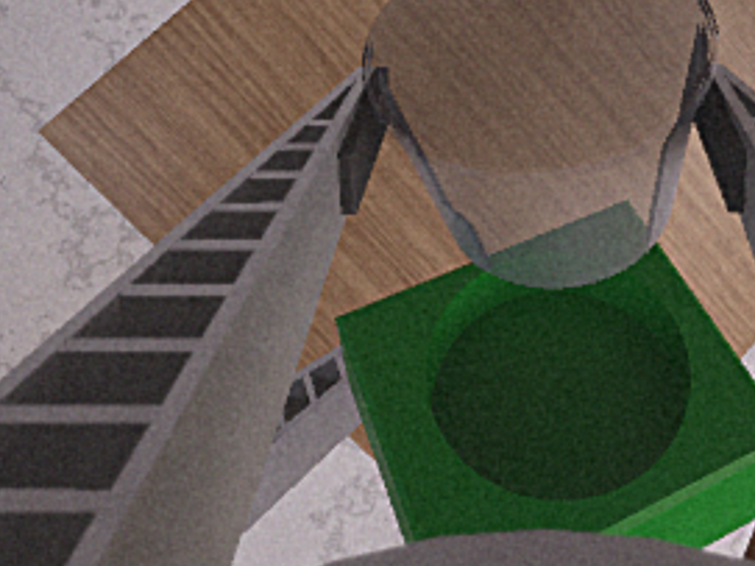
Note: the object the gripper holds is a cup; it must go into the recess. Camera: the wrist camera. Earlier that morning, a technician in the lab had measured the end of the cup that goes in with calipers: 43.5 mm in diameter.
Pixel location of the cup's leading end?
(557, 188)

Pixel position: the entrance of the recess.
(557, 363)

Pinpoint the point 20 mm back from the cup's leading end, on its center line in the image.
(547, 113)

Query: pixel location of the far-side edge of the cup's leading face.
(558, 105)

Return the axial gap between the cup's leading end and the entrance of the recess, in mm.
48.1

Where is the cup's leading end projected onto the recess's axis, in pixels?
(558, 216)

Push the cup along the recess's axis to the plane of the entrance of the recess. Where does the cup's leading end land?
(557, 335)

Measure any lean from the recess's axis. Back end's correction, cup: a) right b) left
a

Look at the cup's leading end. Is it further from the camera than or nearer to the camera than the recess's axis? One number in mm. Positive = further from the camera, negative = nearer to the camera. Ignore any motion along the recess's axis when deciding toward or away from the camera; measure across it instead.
6.6

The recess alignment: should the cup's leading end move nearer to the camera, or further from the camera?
Nearer
